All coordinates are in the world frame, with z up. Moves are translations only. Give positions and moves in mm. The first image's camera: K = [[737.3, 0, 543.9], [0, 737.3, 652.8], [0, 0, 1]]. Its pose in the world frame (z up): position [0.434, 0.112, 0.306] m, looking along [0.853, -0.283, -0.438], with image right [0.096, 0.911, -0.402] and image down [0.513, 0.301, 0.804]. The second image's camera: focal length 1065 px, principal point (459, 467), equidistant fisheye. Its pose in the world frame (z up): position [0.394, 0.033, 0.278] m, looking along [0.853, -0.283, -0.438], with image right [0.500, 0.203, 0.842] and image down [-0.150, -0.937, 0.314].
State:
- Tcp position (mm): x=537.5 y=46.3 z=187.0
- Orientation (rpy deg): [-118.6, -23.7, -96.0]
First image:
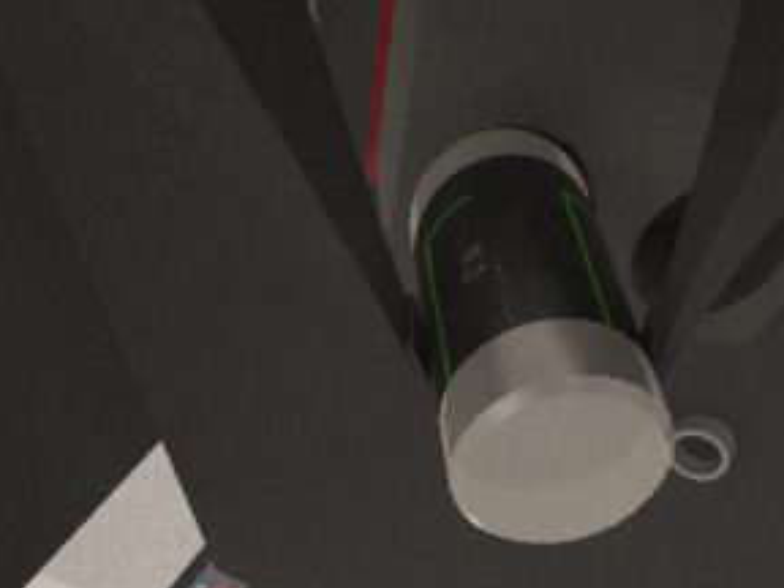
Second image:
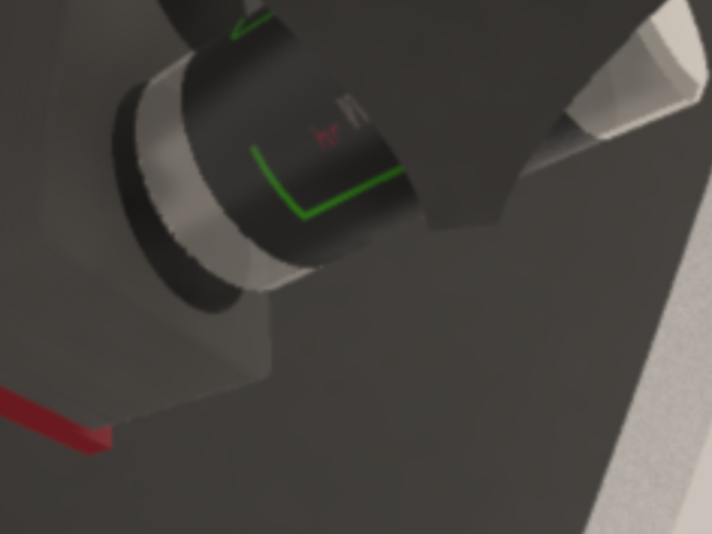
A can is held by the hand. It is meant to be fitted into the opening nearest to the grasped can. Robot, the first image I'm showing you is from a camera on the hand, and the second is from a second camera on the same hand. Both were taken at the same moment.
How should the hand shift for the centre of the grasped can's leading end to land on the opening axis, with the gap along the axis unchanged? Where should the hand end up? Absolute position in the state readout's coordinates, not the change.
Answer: x=544.9 y=47.2 z=184.5

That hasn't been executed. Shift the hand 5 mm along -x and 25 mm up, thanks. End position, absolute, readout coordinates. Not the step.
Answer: x=532.5 y=46.3 z=212.0
